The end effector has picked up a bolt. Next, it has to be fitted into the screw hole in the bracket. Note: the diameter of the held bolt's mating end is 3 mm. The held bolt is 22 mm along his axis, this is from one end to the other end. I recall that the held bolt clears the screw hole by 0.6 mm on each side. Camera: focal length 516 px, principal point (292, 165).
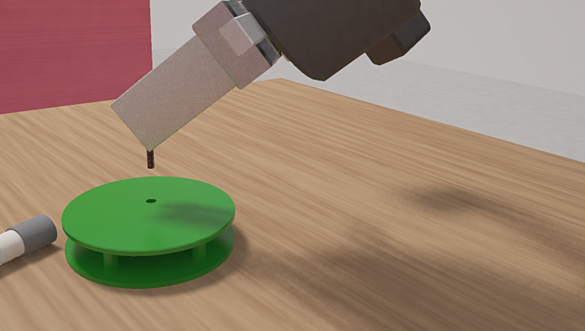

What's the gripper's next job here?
Move the bolt 1 mm left. Then guide it straight in.
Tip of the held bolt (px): (150, 167)
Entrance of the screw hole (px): (151, 200)
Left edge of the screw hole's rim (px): (145, 201)
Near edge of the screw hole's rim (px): (151, 203)
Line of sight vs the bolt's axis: 68°
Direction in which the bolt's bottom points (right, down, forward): [-0.05, 0.93, 0.37]
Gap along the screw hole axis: 15 mm
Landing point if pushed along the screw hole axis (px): (152, 200)
